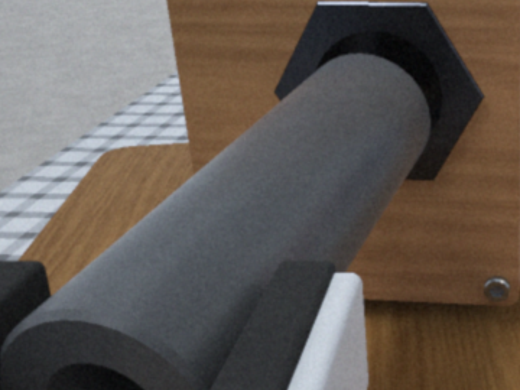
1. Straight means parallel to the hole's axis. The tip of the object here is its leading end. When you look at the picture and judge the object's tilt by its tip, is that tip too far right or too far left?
The tip is too far right.
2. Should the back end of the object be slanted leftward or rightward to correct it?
It should be slanted rightward.
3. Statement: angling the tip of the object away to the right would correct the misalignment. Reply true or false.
false
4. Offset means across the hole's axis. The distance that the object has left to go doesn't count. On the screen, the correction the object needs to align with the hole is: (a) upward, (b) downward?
(a) upward
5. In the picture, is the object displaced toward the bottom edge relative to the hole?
Yes
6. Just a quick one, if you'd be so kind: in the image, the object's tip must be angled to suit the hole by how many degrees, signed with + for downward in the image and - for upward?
+3°
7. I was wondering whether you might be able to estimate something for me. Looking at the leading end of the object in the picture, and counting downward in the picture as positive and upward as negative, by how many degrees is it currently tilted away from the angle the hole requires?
-3°
